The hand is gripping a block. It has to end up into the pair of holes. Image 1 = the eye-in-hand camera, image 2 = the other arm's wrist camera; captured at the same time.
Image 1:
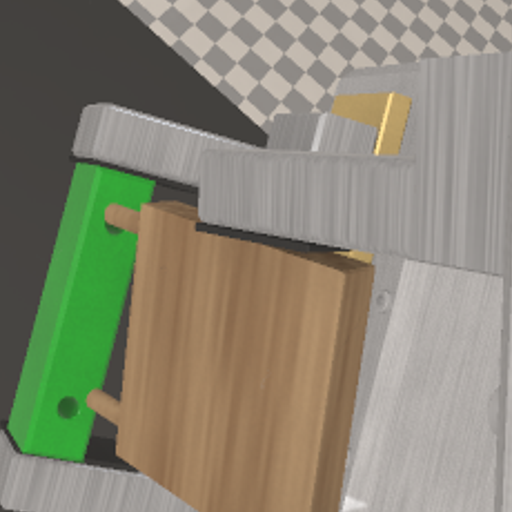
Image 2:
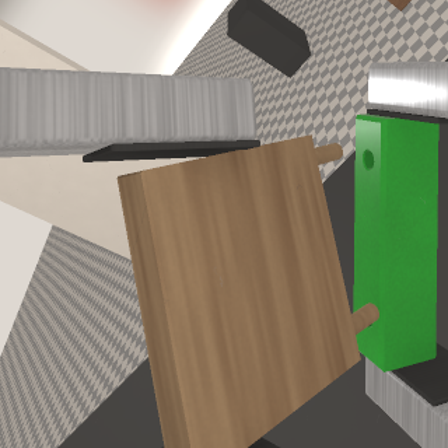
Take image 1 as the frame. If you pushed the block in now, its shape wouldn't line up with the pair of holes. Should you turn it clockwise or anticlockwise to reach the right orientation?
Turn it clockwise.
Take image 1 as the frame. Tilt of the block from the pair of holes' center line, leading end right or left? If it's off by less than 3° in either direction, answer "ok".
Left
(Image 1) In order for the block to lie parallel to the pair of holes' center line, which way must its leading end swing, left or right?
Right
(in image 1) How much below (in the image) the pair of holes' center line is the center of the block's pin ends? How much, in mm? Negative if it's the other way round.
-2.5
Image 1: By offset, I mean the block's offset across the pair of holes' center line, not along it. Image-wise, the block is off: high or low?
High
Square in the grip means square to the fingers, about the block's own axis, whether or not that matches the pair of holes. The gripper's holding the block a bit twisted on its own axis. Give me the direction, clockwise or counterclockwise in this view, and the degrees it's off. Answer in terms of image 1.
Counterclockwise, 2°
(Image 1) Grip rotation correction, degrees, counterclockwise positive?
-2°
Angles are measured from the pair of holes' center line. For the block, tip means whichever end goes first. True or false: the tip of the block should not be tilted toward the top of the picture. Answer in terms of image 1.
True
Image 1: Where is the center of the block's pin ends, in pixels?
[101, 306]
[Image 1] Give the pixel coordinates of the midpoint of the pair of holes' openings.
[93, 315]
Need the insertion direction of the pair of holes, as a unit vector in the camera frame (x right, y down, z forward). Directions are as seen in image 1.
[-0.29, -0.04, 0.96]
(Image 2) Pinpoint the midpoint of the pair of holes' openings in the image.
[367, 238]
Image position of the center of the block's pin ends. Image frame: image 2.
[355, 229]
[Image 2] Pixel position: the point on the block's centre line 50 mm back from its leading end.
[183, 308]
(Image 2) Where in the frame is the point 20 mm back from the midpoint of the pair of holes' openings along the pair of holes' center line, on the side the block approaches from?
[291, 250]
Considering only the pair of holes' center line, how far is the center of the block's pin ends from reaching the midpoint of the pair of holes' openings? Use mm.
3.4 mm
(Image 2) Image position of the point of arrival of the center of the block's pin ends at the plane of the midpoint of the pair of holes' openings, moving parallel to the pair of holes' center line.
[367, 228]
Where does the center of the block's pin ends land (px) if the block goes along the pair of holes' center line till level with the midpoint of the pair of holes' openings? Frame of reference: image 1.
[96, 303]
